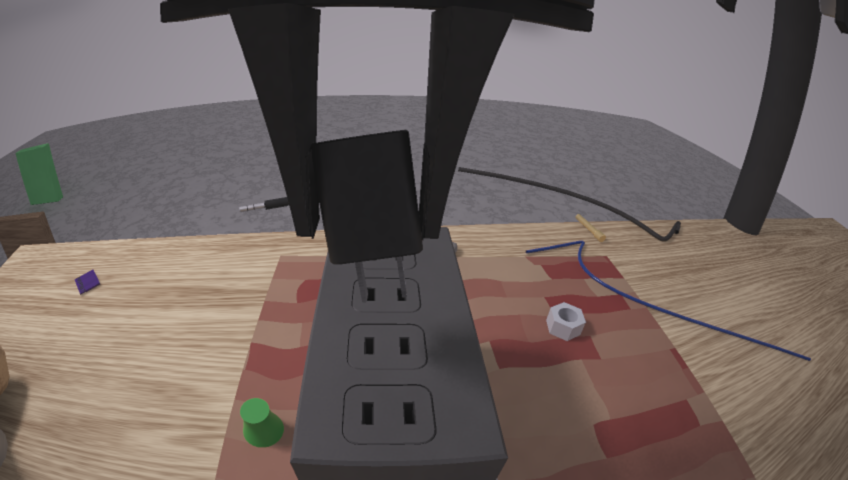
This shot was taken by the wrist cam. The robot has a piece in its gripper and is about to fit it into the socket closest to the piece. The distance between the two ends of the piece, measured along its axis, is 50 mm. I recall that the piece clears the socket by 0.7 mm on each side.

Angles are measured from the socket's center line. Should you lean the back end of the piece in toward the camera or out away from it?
toward

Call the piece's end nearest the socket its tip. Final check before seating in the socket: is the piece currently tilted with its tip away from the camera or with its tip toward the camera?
It is tilted with its tip 17° toward the camera.

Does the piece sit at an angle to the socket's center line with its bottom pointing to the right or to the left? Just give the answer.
Right

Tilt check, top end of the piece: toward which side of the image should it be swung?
Right

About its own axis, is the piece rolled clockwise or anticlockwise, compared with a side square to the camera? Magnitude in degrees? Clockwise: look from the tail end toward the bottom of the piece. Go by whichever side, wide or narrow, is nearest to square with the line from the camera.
5 degrees clockwise

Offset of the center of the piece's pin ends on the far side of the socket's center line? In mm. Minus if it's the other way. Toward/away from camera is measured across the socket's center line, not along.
0.6
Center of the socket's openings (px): (387, 345)
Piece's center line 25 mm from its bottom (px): (372, 220)
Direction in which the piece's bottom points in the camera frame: [0.12, 0.96, 0.27]
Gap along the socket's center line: 22.6 mm
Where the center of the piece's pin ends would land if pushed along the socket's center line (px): (384, 344)
